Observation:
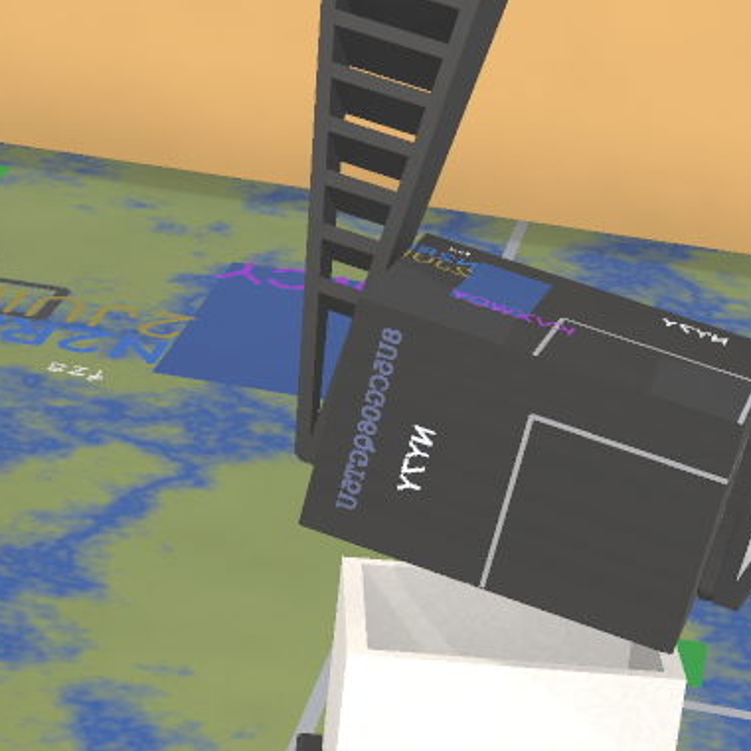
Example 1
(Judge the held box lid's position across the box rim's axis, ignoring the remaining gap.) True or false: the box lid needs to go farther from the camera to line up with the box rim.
True
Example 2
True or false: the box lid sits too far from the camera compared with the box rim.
False
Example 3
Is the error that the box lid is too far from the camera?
No
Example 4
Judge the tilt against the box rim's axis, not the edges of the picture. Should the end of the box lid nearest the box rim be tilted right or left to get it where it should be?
right
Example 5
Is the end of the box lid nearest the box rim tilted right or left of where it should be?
left
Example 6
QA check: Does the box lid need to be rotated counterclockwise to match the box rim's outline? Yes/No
Yes
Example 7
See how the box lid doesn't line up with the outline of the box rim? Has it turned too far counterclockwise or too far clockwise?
clockwise
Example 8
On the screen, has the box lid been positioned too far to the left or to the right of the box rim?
It has been positioned too far to the left.
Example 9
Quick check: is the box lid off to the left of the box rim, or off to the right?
It's off to the left.
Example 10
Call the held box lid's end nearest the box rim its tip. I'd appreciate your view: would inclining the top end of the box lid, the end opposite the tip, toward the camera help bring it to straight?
Yes
